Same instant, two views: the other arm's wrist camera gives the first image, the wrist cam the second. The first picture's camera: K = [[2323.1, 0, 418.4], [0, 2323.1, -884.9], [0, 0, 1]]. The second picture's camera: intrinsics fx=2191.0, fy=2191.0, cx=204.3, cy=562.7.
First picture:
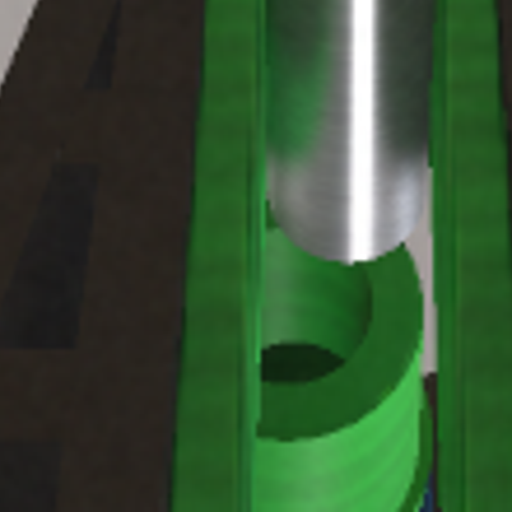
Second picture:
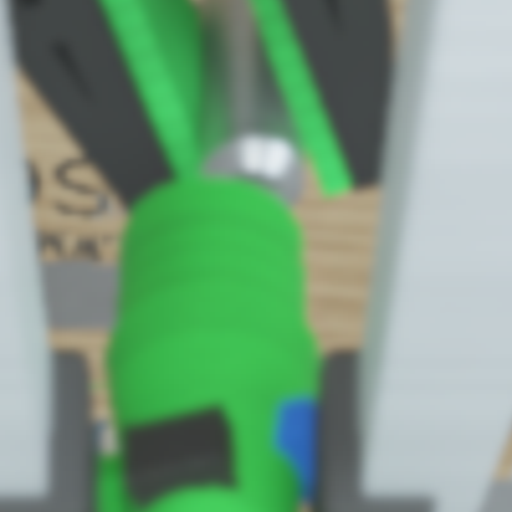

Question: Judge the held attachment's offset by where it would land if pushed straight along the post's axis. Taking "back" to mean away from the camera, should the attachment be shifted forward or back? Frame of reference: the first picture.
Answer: back

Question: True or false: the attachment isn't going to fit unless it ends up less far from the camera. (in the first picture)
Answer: False

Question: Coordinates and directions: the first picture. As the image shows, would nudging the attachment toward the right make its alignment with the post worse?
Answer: No

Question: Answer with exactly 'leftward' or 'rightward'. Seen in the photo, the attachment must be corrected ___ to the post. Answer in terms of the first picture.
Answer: rightward

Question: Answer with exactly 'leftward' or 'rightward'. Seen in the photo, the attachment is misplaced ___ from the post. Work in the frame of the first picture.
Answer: leftward
